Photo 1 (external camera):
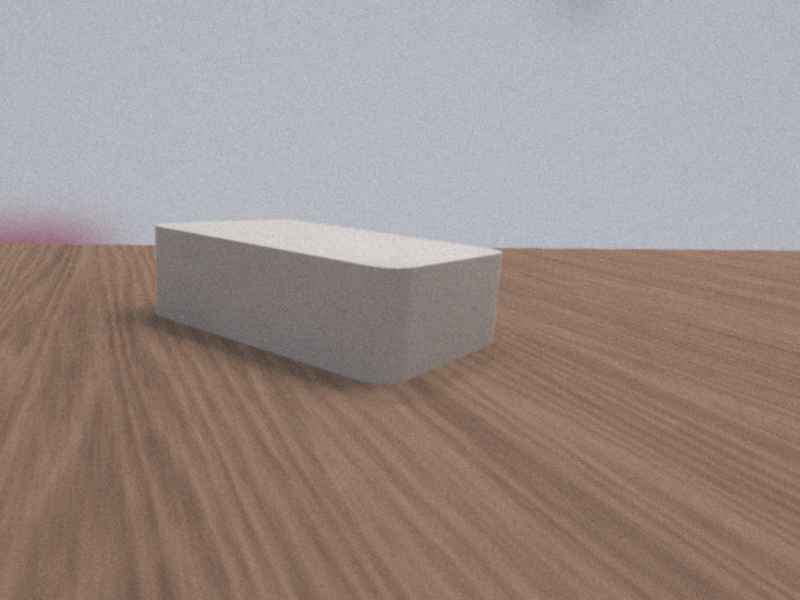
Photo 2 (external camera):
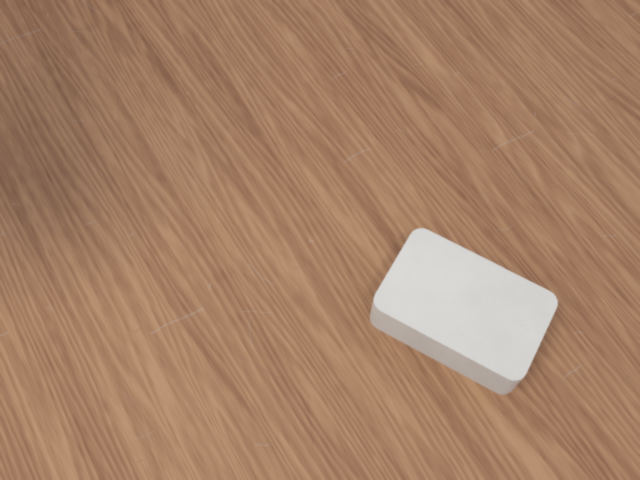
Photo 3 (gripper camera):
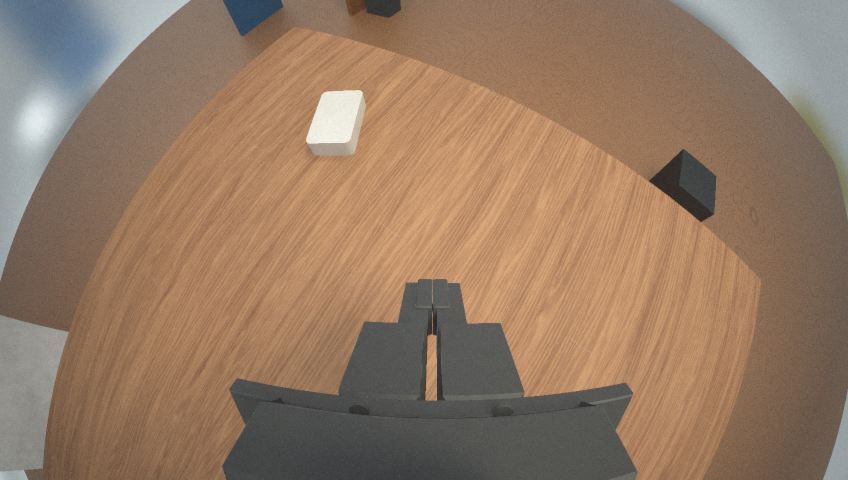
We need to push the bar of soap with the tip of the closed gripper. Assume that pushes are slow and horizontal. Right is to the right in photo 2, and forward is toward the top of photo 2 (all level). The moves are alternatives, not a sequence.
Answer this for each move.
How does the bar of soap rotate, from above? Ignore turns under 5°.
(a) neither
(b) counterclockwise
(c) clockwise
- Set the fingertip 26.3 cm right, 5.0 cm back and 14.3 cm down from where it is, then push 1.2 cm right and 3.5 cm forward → b
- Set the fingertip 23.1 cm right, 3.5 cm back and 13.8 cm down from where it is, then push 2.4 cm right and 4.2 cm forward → c
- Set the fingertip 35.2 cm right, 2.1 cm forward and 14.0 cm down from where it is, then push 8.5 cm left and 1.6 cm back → c
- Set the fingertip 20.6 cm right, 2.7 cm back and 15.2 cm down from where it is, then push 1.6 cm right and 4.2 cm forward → c
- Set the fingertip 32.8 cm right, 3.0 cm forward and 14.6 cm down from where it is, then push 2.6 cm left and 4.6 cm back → c
